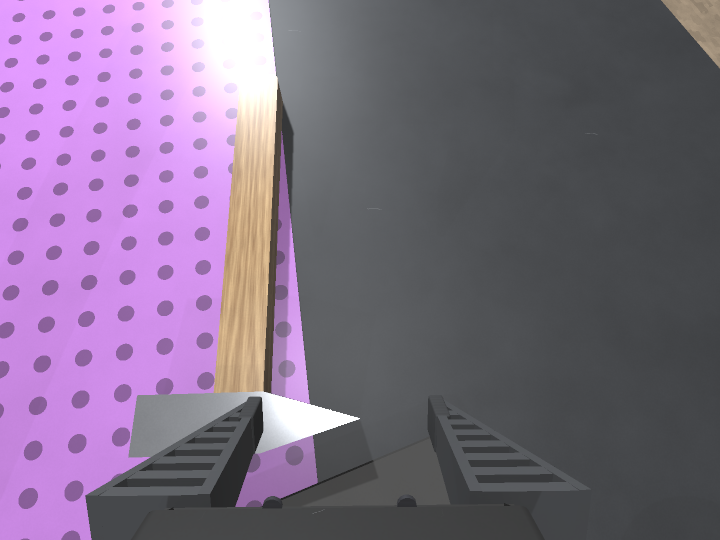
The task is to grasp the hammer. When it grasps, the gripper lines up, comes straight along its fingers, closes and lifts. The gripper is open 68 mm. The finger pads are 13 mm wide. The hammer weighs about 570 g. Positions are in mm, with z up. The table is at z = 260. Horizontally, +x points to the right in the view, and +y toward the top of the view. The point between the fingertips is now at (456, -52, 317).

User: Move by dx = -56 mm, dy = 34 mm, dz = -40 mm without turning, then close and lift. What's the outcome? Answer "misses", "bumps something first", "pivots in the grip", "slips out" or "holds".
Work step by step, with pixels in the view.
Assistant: Open fingertips: (178, 345) and (306, 344)
Their height above the table: 17 mm
Way in: clear.
The fingers overlap it by 8 mm from their tips.
Width at the pads: 24 mm
Once gripped, the pads press on it head-on.
Weight: about 570 g
Center of mass: (235, 395)
The pads can hold that.
Answer: holds

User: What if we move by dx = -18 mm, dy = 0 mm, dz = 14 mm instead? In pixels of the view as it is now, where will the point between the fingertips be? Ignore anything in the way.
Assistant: (298, 413)

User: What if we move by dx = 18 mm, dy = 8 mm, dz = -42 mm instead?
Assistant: (382, 396)
